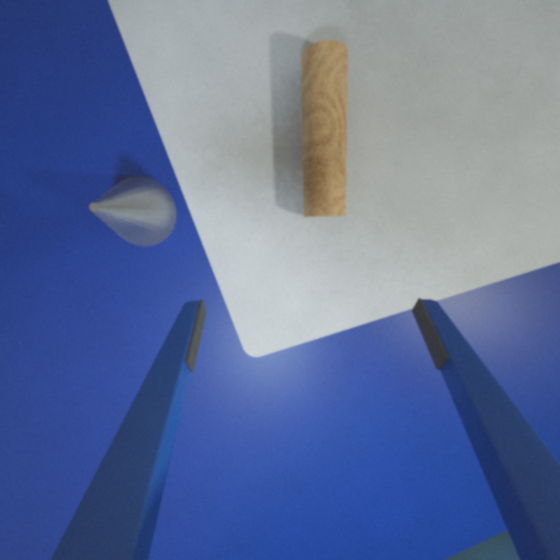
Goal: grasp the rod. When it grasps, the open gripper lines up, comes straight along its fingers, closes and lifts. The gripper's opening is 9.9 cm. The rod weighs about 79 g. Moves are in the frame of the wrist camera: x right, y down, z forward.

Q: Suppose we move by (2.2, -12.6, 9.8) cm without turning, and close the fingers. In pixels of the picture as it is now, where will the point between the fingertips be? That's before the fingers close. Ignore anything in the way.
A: (323, 142)

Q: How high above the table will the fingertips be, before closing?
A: 2.1 cm

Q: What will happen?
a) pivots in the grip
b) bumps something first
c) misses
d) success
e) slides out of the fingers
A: d

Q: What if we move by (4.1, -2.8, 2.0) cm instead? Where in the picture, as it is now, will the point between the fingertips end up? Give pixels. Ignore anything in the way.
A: (380, 249)

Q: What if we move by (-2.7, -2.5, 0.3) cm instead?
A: (253, 252)
